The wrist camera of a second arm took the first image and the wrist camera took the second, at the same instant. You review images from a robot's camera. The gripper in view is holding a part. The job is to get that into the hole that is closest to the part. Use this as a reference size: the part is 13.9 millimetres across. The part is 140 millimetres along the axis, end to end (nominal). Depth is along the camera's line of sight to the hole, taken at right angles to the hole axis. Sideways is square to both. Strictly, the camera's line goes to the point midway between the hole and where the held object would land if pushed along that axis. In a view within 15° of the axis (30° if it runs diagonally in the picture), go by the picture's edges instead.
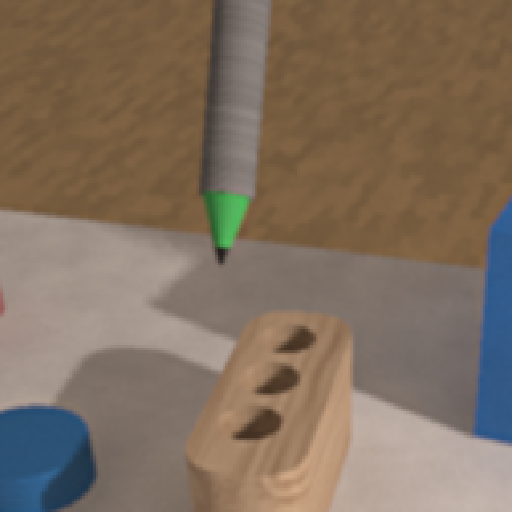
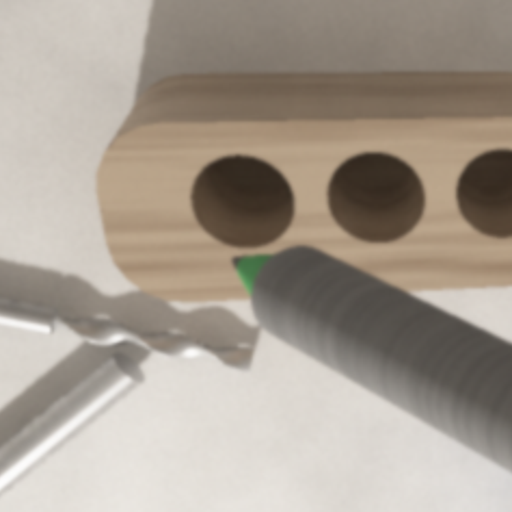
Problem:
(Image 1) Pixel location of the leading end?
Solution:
(220, 264)
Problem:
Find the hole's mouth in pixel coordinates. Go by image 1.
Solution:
(250, 422)
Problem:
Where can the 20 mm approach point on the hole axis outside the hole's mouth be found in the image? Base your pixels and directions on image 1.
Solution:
(245, 359)
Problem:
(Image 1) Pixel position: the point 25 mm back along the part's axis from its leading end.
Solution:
(228, 162)
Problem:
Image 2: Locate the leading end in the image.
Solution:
(235, 260)
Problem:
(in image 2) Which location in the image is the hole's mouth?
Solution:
(243, 202)
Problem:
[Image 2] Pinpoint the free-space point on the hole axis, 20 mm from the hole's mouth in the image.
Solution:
(233, 239)
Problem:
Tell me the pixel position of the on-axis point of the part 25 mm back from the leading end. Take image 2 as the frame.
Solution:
(329, 310)
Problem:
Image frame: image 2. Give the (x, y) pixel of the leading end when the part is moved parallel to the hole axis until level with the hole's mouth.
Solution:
(257, 172)
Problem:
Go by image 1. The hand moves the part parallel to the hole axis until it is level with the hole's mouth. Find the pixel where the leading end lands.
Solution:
(233, 414)
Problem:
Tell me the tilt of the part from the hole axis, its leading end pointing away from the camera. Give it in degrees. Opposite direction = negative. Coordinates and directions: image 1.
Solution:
-32
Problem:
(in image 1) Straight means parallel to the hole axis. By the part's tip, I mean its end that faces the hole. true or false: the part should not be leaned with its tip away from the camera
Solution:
false
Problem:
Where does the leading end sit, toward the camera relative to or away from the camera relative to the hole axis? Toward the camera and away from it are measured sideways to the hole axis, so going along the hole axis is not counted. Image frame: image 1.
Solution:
Away
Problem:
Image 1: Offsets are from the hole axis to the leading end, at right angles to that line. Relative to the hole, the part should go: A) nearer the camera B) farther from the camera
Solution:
A
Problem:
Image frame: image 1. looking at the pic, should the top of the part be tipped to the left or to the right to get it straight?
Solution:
left
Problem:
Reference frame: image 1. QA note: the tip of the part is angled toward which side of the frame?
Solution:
Left
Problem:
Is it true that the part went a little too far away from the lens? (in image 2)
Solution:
No
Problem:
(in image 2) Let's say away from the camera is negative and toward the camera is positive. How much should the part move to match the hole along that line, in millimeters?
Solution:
-6 mm
